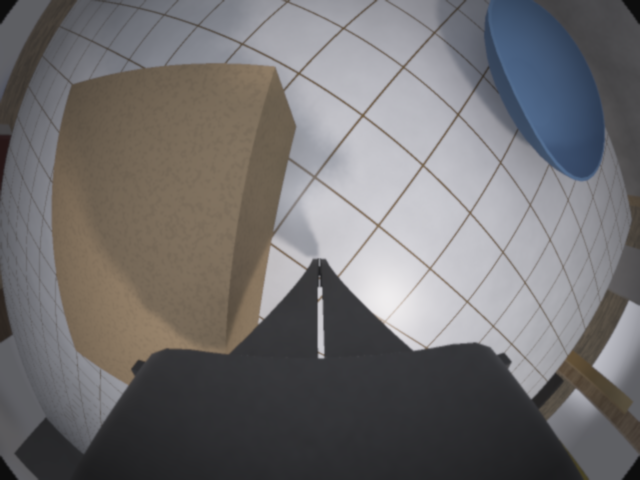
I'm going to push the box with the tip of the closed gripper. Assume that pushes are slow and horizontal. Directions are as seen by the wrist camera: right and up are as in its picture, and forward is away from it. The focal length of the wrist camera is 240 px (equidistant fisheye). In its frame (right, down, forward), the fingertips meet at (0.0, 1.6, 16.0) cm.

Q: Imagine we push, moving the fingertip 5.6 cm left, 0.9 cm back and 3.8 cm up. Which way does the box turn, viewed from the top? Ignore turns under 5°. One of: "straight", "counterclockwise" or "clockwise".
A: counterclockwise
